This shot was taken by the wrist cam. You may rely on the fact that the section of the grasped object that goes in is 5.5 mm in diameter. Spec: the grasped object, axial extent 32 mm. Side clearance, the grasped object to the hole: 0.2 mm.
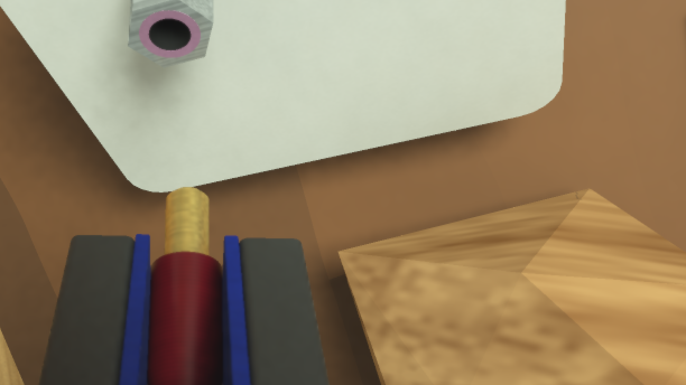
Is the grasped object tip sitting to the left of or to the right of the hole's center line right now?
Right
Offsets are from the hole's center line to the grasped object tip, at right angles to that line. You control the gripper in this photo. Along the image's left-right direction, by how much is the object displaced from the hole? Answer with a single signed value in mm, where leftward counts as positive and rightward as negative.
-3 mm
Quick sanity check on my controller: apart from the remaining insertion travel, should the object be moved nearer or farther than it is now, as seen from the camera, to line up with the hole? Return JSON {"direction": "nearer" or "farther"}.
{"direction": "nearer"}
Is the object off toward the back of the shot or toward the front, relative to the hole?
Toward the back
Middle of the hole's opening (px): (169, 34)
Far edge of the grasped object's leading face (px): (187, 204)
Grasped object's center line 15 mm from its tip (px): (186, 299)
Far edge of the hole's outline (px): (169, 50)
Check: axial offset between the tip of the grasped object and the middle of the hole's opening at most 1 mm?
No
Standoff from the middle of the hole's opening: 26 mm
